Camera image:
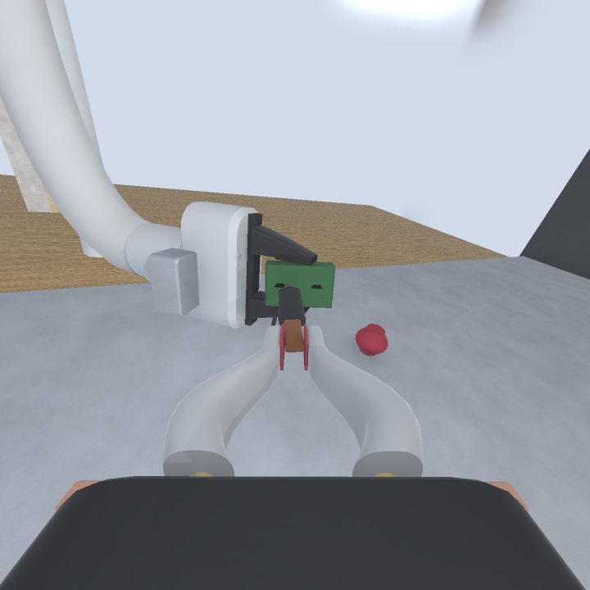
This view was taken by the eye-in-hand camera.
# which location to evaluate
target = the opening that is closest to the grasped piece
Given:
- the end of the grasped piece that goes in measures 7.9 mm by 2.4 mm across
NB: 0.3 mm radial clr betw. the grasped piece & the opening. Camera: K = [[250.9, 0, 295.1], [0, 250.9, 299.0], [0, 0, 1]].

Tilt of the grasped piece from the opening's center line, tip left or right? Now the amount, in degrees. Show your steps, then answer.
Tip at [288, 286]
50 mm back along its center line: [292, 320]
If it were straight, that would be at [286, 315]
The difference has a component of 5.9 px right
At about 1.83 px/mm, that's 5.9 / 1.83 = 3.2 mm
Its tail end leans asin(3.2 / 50) = 4° that way, so its tip points left
Answer: 4° left
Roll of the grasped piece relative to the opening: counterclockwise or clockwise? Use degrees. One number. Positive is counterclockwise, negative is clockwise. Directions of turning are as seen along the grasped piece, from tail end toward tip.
2
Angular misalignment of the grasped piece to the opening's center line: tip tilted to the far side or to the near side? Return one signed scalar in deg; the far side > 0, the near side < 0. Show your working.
Tip at [288, 286]
50 mm back along its center line: [292, 320]
If it were straight, that would be at [286, 315]
The difference has a component of 4.6 px to the far side
At about 1.65 px/mm, that's 4.6 / 1.65 = 2.8 mm
Its tail end leans asin(2.8 / 50) = 3° that way, so its tip points to the near side
Answer: -3
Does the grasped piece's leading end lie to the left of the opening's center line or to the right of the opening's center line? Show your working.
Tip at [288, 286], opening at [280, 285]
Gap along the axis ≈ 2.2 mm
Pushed straight in, it lands at [289, 285]
Its miss has a component of 8.9 px right
Scale that way ≈ 1.36 px/mm
Offset = 8.9 / 1.36 = 6.5 mm
Answer: right
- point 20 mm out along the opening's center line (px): [278, 294]
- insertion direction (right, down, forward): [0.00, -0.36, 0.93]
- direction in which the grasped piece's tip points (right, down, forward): [-0.06, -0.42, 0.90]
